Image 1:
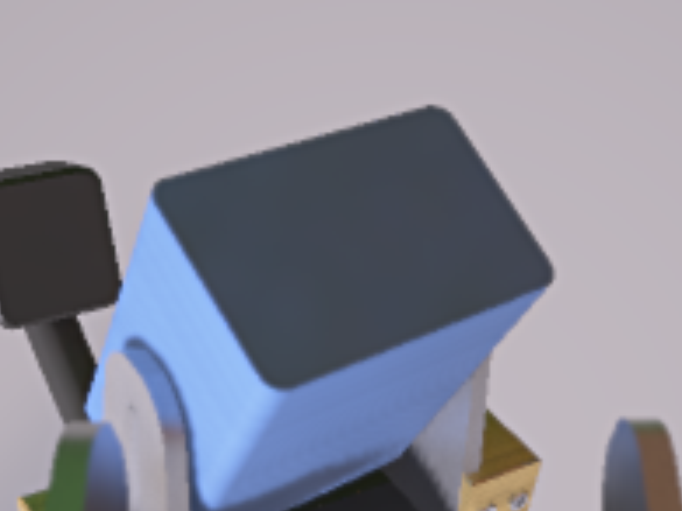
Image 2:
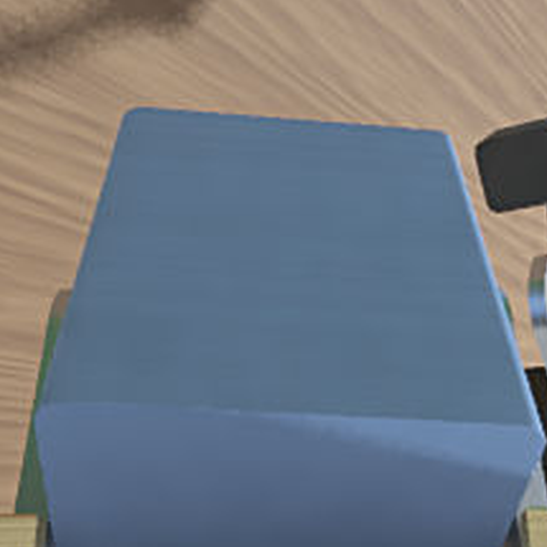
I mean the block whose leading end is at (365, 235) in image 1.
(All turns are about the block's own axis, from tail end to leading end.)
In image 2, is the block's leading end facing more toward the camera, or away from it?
away
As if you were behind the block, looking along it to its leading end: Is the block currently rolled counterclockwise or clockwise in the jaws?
clockwise
